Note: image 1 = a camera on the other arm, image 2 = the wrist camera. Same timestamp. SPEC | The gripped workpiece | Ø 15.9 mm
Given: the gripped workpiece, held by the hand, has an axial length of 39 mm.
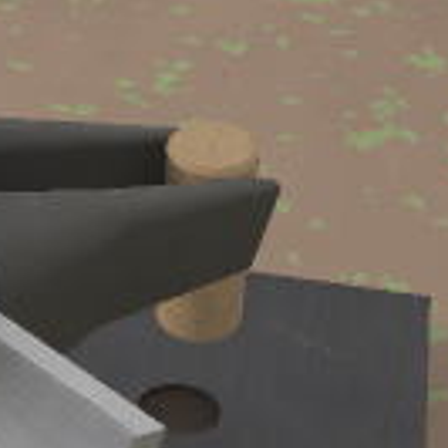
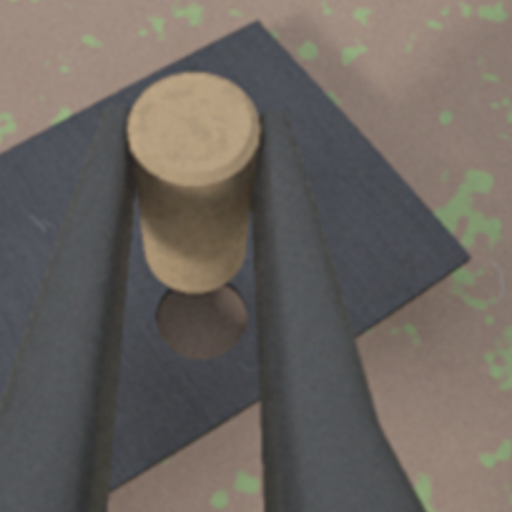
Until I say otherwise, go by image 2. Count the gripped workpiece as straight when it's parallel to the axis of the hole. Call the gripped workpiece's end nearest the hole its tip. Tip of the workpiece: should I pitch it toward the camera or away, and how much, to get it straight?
Toward, 5.1°

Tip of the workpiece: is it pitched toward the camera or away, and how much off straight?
Away, 5.1°

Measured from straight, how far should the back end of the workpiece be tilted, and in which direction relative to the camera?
5.1°, away from the camera

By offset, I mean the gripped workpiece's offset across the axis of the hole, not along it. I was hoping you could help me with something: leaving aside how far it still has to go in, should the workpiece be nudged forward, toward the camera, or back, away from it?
forward

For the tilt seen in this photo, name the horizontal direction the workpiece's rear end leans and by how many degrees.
Right, 2.0°
